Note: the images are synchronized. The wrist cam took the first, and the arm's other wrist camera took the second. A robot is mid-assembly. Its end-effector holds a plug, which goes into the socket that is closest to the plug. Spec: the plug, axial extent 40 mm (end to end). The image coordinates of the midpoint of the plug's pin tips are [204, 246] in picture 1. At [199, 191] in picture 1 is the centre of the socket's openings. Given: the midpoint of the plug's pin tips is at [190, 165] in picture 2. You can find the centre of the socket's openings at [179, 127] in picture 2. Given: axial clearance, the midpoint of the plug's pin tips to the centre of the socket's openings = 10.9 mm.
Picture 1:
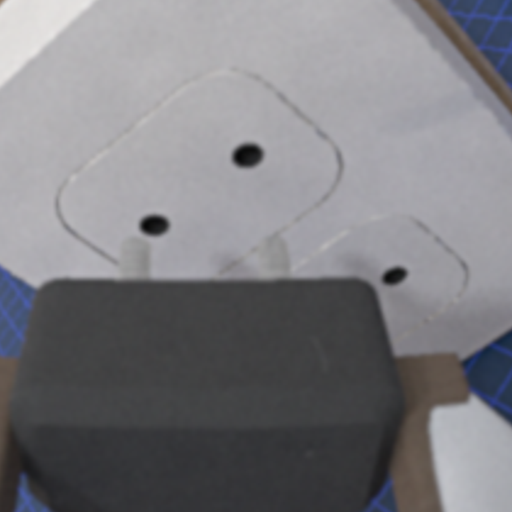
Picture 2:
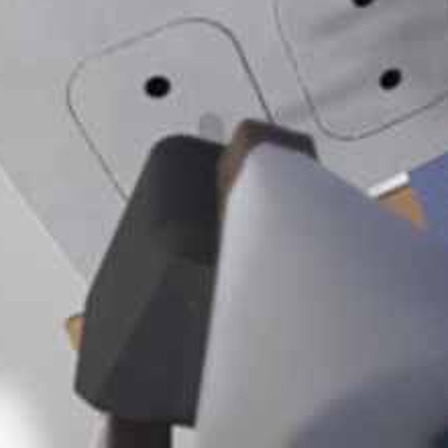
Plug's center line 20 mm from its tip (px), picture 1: [205, 347]
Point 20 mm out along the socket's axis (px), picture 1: [212, 289]
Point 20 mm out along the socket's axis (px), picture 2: [193, 196]
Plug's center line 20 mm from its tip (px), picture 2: [191, 249]
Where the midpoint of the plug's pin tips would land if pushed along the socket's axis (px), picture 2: [182, 130]
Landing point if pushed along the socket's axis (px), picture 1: [197, 196]
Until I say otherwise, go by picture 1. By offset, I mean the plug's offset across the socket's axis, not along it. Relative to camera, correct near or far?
Near
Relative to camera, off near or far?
Far
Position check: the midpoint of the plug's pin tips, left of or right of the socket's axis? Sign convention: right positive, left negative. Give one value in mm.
0
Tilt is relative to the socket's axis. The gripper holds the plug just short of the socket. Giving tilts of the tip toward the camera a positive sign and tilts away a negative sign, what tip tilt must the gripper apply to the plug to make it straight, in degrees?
+6°
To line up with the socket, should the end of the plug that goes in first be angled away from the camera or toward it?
toward
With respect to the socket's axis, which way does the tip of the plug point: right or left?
Right
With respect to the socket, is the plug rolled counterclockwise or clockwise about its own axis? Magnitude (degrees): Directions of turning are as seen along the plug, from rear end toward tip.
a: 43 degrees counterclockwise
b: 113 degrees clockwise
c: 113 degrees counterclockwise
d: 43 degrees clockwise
d
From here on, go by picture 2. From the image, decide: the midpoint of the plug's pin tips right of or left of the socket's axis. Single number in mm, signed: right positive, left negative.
+1
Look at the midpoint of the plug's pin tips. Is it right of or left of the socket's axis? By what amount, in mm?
Right, 1 mm
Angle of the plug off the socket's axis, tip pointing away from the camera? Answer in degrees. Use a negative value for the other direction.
-1
